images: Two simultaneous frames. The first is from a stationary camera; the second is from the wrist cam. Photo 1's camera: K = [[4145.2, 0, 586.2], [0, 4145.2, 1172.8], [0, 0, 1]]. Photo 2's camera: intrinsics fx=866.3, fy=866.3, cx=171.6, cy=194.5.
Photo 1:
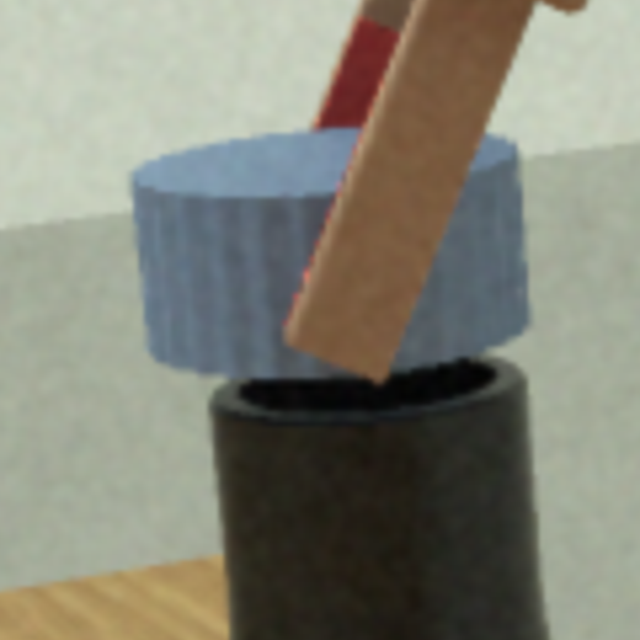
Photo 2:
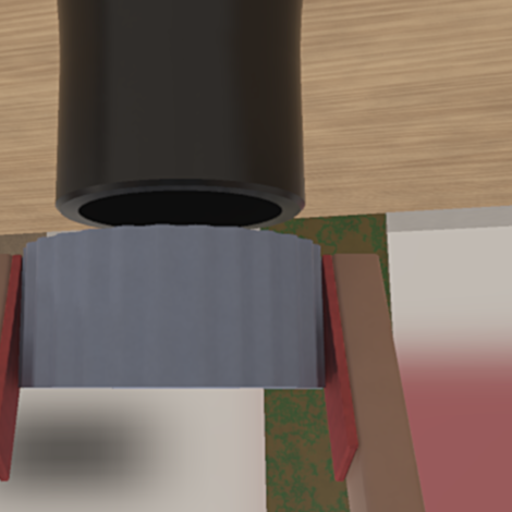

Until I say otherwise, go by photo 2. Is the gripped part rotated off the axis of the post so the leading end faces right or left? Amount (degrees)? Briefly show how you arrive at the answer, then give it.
Leading end at [172, 252]
10 mm back along its center line: [172, 324]
If it were straight, that would be at [172, 324]
The difference has a component of 0.0 px left
At about 7.32 px/mm, that's 0.0 / 7.32 = 0.0 mm
Its tail end leans asin(0.0 / 10) = 0° that way
=> 0°

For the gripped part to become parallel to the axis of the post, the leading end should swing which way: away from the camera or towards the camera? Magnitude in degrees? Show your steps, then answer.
If it were straight, the gripped part would be seen about 81° from end-on
It's seen about 81° from end-on
Its tail end leans 81 - 81 = 0°
=> 0°

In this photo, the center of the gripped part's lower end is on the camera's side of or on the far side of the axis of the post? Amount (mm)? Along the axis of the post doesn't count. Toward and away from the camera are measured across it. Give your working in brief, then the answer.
Photo 2: leading end at [172, 252], post at [180, 213]
Photo 1: leading end at [339, 335], post at [367, 383]
Let g be the gap along the axis, d the offset away from photo 2's camera, and s the offset to the right in photo 2
s ≈ -1.1 mm
In photo 2 it looks 5.5 mm out along the axis: 0.98 g + 0.2 d = 5.5
In photo 1 it looks -2.5 mm across the axis (right is positive): -1.0 d + 0.05 s = -2.5
Solving: g = 5.1 mm, d = 2.4 mm
=> 2.4 mm to the far side

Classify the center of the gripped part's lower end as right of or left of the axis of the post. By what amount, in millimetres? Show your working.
Leading end at [172, 252], post at [180, 213]
Gap along the axis ≈ 5.1 mm
Pushed straight on, it lands at [172, 216]
Its miss has a component of 8.0 px left
Scale that way ≈ 7.19 px/mm
Offset = 8.0 / 7.19 = 1.1 mm
=> 1.1 mm left
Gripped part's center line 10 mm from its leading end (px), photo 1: [331, 241]
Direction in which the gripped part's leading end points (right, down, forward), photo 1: [0.06, 0.92, 0.40]
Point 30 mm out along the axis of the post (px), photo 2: [180, 439]
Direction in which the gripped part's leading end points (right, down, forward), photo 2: [0.00, -0.98, 0.22]
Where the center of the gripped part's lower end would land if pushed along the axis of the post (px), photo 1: [343, 382]

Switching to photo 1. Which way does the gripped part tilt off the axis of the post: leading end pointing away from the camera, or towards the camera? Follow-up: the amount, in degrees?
0°
